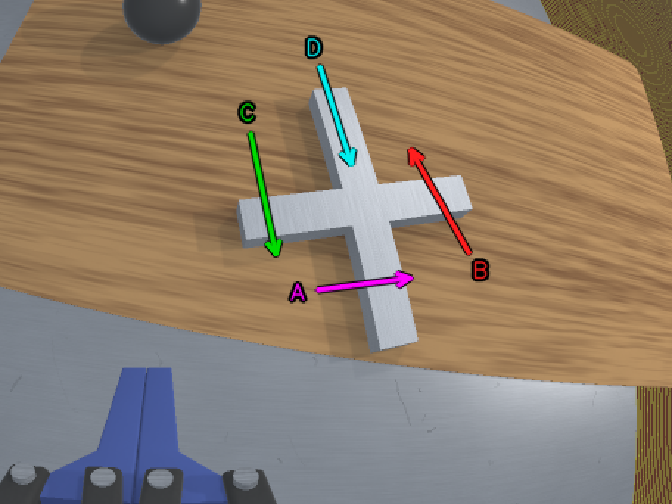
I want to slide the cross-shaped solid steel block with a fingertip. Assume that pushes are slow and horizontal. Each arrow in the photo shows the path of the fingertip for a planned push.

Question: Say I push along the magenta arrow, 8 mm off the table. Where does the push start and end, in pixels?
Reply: From (318, 290) to (410, 278)

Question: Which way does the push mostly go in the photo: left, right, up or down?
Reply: right

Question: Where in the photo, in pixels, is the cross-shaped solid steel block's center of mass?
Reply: (361, 209)

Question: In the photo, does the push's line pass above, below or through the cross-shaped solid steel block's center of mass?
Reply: Below it

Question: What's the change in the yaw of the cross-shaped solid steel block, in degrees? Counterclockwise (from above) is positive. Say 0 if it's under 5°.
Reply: 24
